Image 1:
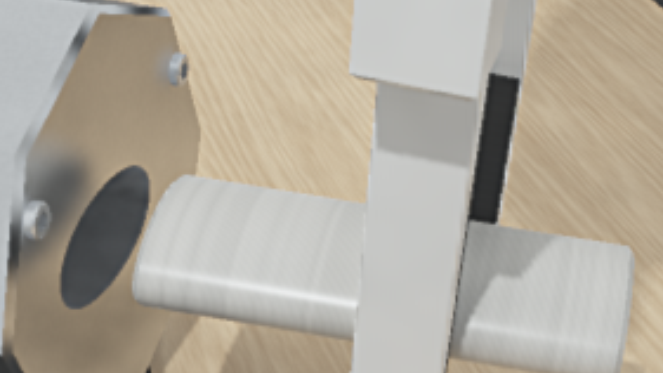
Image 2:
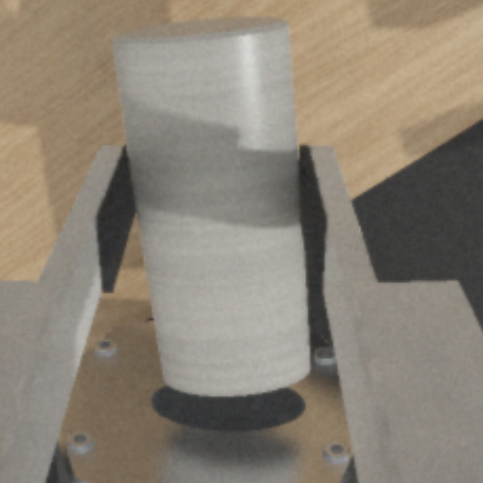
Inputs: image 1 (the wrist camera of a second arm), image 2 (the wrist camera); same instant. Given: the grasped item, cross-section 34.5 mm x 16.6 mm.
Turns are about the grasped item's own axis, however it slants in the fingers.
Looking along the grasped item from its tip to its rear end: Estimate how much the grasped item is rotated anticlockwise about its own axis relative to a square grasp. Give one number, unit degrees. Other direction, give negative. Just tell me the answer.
0
